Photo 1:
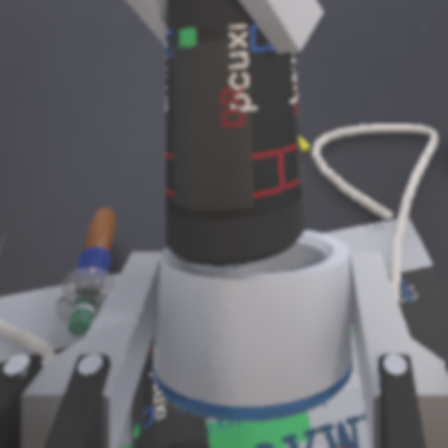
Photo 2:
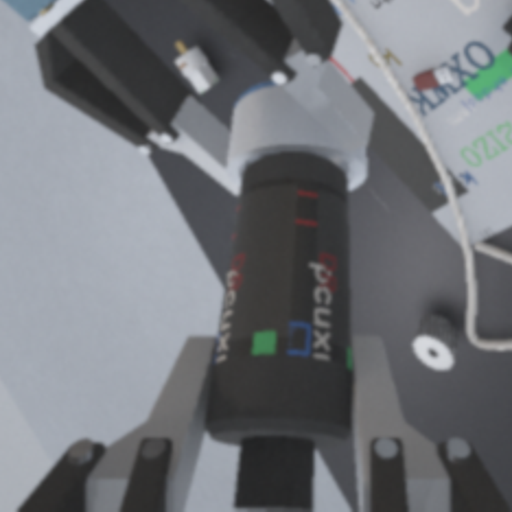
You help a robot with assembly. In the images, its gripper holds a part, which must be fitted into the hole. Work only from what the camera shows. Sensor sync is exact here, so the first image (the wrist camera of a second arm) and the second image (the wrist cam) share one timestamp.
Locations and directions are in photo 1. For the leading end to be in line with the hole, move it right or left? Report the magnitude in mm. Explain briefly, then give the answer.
Leading end at (236, 240), hole at (256, 249)
Gap along the axis ≈ 3.4 mm
Pushed straight in, it lands at (235, 255)
Its miss has a component of 20.5 px left
Scale that way ≈ 3.64 px/mm
Offset = 20.5 / 3.64 = 5.6 mm
Answer: 5.6 mm right
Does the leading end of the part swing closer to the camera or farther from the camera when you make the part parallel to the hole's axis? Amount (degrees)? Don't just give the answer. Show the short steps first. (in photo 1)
If it were straight, the part would be seen about 77° from end-on
It's seen about 72° from end-on
Its tail end leans 77 - 72 = 5° closer to the camera, so its leading end points farther from the camera
Answer: 5° closer
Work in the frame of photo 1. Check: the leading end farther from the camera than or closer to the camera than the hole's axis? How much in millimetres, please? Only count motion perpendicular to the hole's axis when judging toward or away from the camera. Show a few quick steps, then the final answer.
Photo 1: leading end at (236, 240), hole at (256, 249)
Photo 2: leading end at (295, 175), hole at (296, 174)
Let g be the gap along the axis, d the offset away from photo 1's camera, and s the offset to the right in photo 1
s ≈ -5.6 mm
In photo 1 it looks 2.1 mm out along the axis: 0.97 g + 0.23 d = 2.1
In photo 2 it looks -0.5 mm across the axis (right is positive): 0.77 d - 0.64 s = -0.5
Solving: g = 3.4 mm, d = -5.3 mm
Answer: 5.3 mm closer
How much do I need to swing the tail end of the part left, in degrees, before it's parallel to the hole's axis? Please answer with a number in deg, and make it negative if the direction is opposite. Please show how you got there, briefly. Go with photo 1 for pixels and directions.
Leading end at (236, 240)
50 mm back along its center line: (231, 50)
If it were straight, that would be at (242, 50)
The difference has a component of 10.7 px left
At about 3.33 px/mm, that's 10.7 / 3.33 = 3.2 mm
Its tail end leans asin(3.2 / 50) = 4° that way, so its leading end points right
Answer: -4
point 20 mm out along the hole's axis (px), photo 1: (257, 169)
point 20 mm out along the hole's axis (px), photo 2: (294, 232)
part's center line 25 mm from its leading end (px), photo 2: (290, 249)
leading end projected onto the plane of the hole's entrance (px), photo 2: (295, 166)
